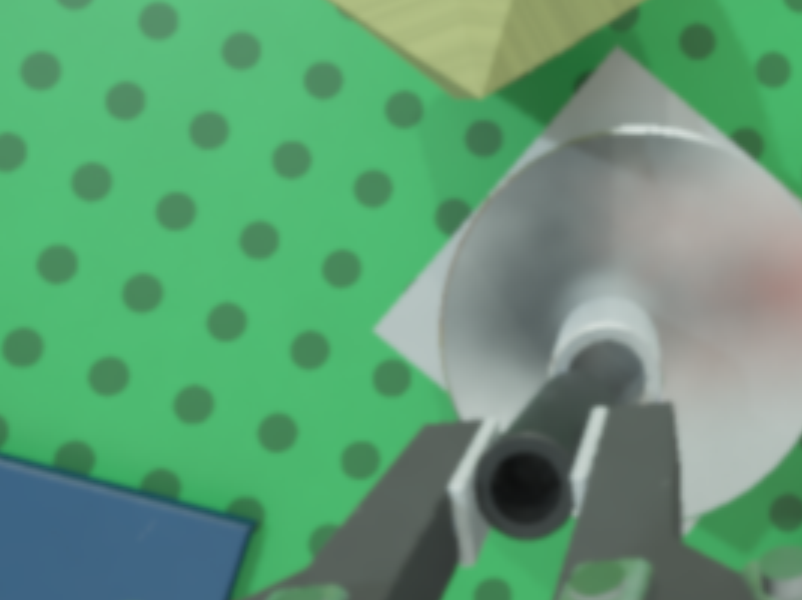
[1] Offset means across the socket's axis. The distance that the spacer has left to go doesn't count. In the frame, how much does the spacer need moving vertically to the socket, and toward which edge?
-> 2 mm, toward the top edge
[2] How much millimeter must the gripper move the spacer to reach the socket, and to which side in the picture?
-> 4 mm to the right
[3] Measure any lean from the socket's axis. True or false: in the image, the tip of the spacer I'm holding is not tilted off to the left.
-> True
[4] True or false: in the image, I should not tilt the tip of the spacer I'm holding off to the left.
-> False
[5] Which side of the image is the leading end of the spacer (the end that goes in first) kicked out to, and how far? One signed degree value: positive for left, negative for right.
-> -8°
